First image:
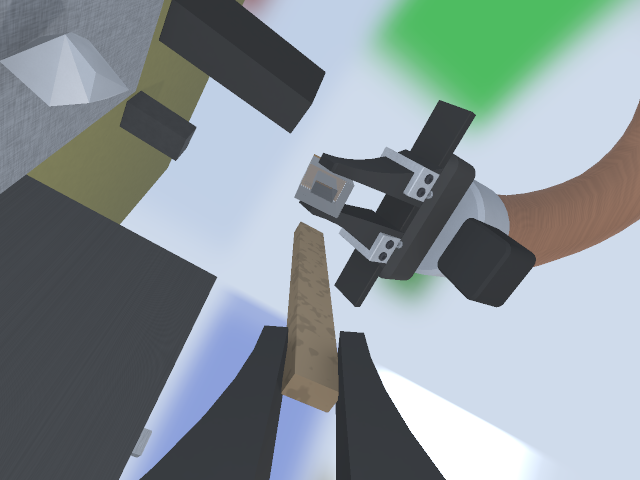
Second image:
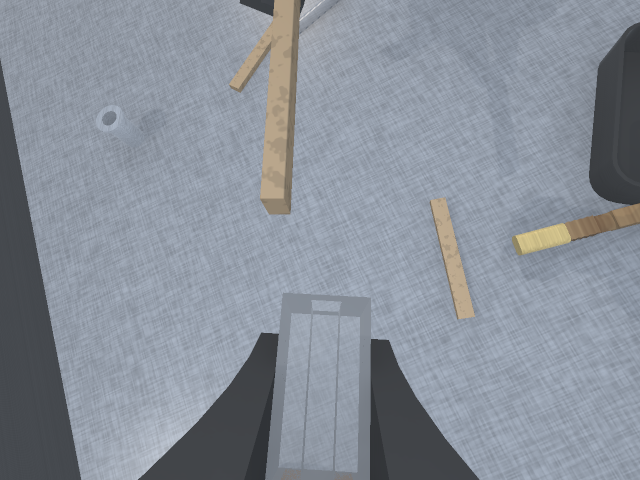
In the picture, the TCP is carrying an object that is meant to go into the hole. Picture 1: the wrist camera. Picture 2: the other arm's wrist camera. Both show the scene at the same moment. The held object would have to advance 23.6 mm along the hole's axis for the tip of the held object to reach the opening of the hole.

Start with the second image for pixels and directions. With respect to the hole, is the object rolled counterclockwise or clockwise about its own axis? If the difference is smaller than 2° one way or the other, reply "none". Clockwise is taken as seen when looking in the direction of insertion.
clockwise
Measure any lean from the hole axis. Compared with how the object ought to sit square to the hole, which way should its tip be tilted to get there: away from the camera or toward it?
Toward it
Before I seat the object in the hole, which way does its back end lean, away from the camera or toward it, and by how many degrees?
Toward the camera, by 4.6 degrees.
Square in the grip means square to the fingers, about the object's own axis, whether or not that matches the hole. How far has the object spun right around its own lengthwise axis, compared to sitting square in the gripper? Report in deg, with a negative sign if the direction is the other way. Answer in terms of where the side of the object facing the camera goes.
-26.4
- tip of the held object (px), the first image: [308, 233]
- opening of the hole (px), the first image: [324, 191]
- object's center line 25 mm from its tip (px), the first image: [309, 260]
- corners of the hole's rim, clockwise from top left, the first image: [316, 180], [337, 191], [331, 202], [310, 192]
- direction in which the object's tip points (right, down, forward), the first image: [-0.04, -0.38, 0.92]
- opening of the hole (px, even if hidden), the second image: [326, 306]
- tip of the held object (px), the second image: [276, 206]
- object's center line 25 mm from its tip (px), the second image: [281, 118]
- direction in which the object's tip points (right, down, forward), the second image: [-0.02, 0.96, -0.29]
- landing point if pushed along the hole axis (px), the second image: [265, 302]
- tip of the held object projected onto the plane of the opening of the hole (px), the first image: [311, 217]
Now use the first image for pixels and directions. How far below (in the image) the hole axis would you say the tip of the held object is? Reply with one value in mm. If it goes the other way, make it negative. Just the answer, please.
12.1
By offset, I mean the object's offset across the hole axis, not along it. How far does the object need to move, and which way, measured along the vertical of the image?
12.1 mm toward the top
